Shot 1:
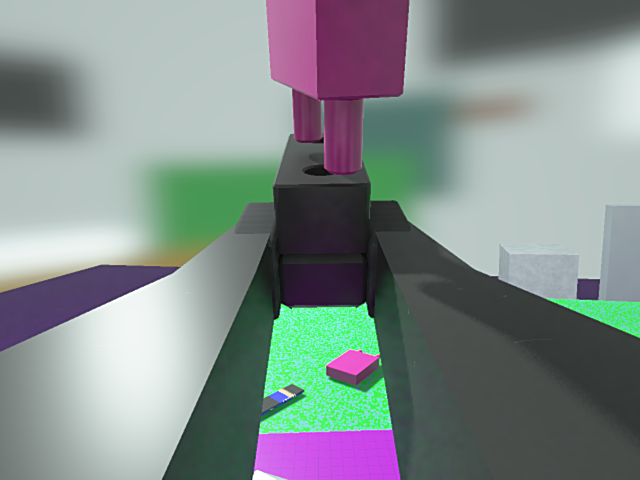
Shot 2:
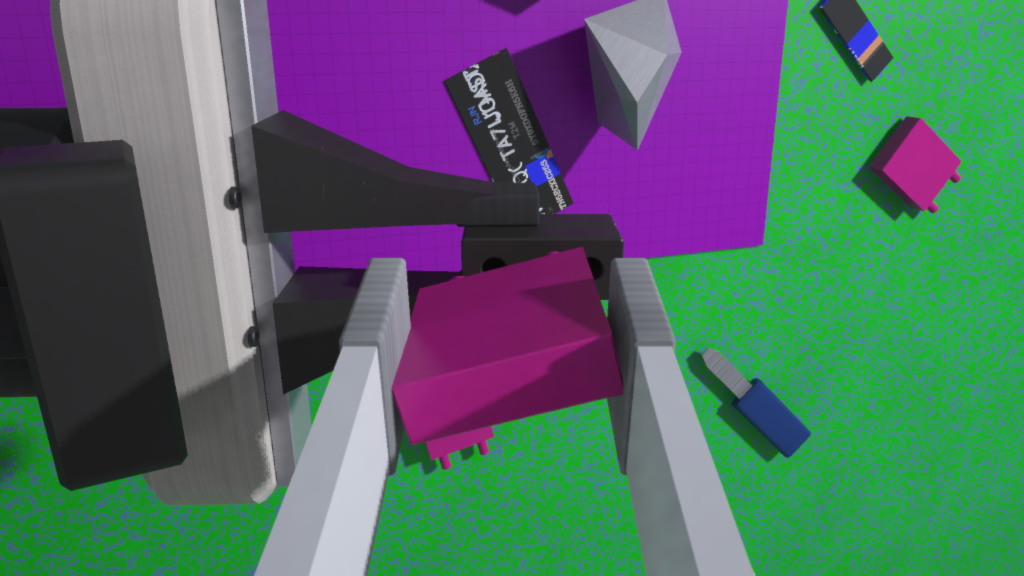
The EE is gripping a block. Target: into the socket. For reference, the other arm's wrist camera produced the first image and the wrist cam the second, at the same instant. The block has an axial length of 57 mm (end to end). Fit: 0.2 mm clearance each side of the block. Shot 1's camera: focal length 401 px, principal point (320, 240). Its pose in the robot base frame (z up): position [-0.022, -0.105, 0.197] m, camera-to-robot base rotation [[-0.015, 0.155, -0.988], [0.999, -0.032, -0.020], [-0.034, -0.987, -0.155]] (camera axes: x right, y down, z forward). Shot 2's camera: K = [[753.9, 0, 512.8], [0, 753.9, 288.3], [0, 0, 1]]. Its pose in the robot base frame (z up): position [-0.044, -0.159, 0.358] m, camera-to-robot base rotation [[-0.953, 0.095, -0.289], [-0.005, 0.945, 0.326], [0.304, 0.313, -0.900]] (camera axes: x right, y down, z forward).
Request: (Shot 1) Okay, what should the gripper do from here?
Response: Turn the block 15° clockwise, as seen from its tail end. Shift the block 8.2 mm farther from the camera. Then slide it straight in.
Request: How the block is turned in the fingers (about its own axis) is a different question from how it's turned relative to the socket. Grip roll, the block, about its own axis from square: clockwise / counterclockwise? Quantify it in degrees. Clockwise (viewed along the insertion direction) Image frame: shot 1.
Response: counterclockwise, 15°
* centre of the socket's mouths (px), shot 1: (321, 153)
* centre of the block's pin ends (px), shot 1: (323, 153)
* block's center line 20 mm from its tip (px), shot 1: (321, 21)
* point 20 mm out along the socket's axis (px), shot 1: (319, 36)
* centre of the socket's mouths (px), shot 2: (542, 270)
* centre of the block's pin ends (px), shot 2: (506, 274)
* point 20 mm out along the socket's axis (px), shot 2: (545, 301)
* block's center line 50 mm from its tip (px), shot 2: (508, 372)
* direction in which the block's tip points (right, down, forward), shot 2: [-0.01, -0.35, 0.94]
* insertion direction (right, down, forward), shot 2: [0.00, -0.35, 0.94]
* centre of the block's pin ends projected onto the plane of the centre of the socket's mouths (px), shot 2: (506, 271)
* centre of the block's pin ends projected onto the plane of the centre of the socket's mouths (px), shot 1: (323, 165)
